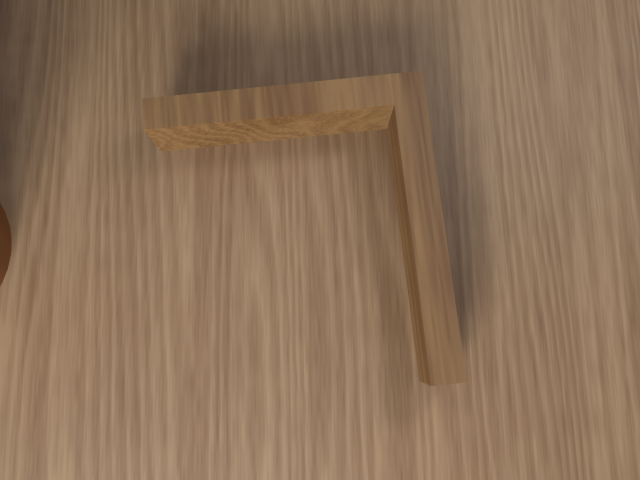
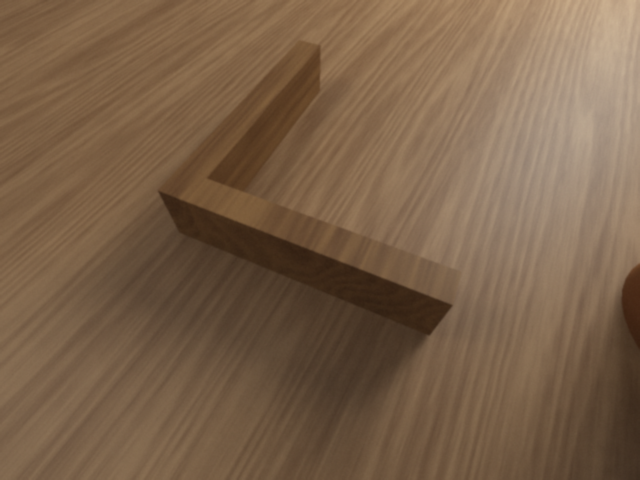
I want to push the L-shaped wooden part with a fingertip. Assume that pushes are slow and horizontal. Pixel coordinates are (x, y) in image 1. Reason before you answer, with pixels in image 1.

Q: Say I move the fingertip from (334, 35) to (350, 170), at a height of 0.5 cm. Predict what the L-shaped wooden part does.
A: Center of mass: (352, 176)
The line of the push goes through the center of mass.
That leaves almost no lever to turn it.
Answer: It slides along with almost no turn.
